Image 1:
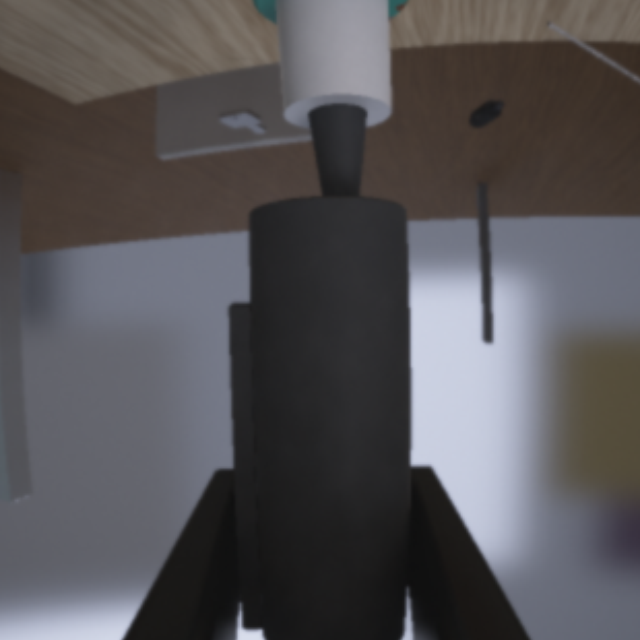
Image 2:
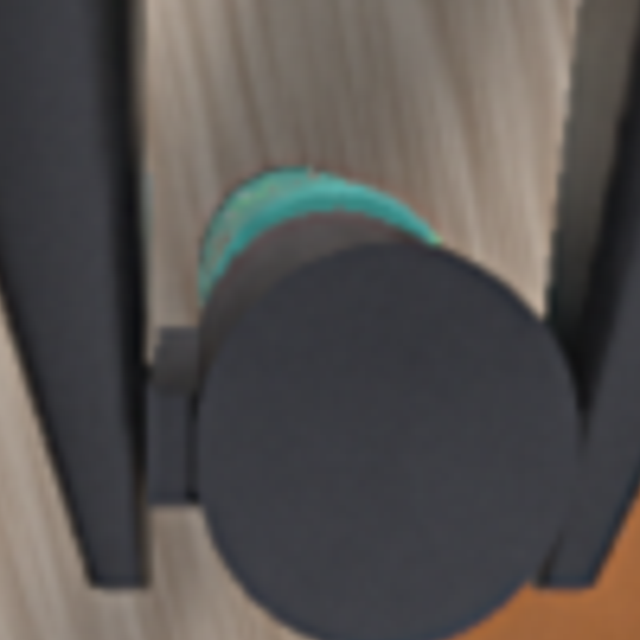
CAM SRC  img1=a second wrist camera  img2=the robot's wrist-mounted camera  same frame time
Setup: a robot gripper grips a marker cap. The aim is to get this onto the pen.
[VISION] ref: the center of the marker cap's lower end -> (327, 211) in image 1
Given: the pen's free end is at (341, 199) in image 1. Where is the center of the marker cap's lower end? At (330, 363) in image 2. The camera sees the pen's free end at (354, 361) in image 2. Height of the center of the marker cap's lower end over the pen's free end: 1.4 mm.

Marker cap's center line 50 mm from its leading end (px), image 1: (333, 607)
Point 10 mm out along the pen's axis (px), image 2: (363, 374)
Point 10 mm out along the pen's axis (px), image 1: (343, 282)
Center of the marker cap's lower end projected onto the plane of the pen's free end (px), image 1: (327, 199)

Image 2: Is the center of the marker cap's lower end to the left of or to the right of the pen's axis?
Left
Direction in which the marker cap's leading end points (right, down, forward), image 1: [-0.02, -1.00, -0.02]
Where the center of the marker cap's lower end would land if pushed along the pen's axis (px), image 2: (329, 361)
